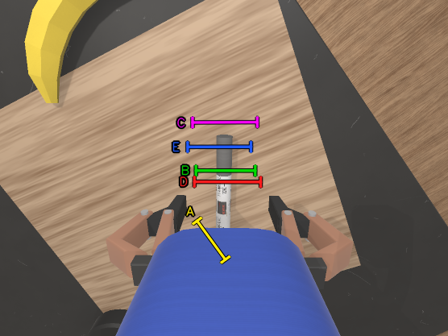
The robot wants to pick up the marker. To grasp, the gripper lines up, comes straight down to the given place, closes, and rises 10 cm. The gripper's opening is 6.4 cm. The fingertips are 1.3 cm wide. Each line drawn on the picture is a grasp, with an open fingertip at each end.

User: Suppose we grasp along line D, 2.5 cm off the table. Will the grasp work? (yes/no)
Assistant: no
